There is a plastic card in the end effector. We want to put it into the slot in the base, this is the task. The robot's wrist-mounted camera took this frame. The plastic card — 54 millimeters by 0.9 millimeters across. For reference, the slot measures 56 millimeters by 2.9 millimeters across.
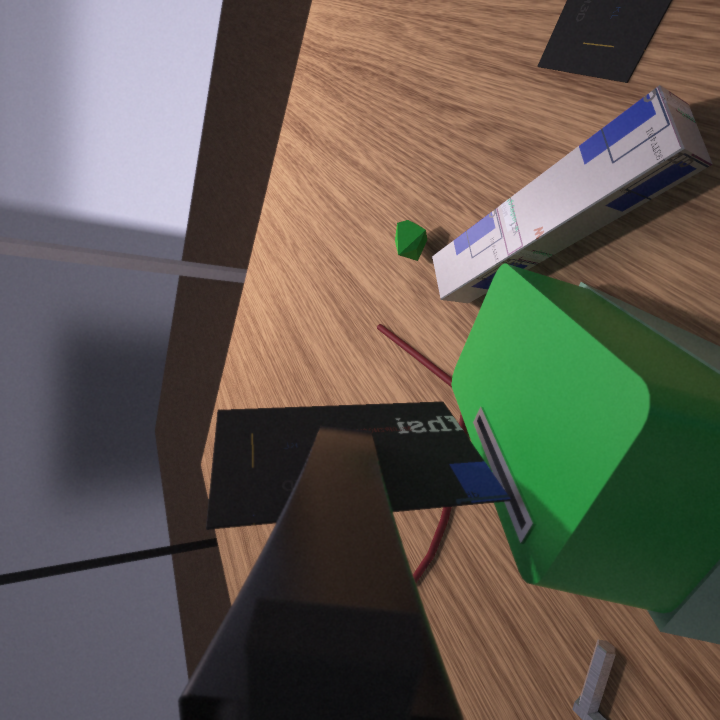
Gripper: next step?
Tilt the plastic card's back end 16° up in the image and 5° away from the camera, pivoting on its leading end. Move the plastic card 4 mm down in the image and 7 mm towards the camera. Then guide it straight in.

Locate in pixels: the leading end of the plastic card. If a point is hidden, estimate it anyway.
[472, 444]

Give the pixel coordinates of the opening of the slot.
[497, 463]

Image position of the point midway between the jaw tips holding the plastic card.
[344, 442]

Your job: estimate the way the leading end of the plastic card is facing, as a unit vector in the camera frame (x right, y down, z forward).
[0.97, -0.01, 0.23]

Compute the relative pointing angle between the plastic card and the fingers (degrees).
76°

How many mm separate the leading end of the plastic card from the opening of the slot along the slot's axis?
7 mm

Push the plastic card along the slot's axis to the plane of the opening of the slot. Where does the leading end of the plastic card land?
[491, 448]

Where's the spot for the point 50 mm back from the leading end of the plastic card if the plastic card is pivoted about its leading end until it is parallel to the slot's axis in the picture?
[333, 408]
